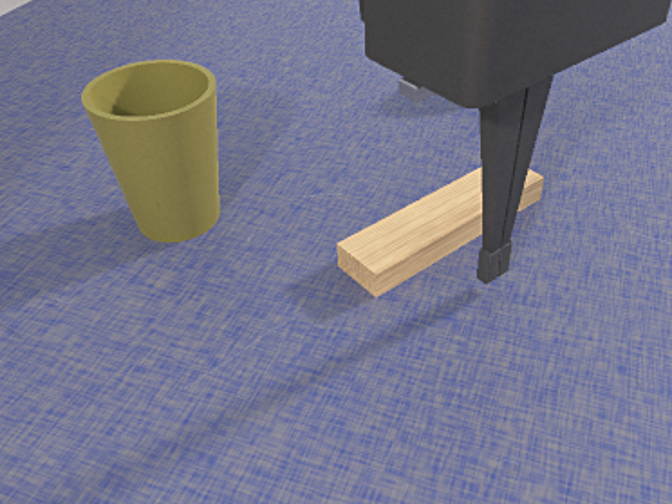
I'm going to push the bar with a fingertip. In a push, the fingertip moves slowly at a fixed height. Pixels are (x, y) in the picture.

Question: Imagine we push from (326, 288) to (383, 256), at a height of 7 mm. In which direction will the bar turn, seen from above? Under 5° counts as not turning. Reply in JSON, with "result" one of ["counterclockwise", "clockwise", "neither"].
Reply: {"result": "neither"}
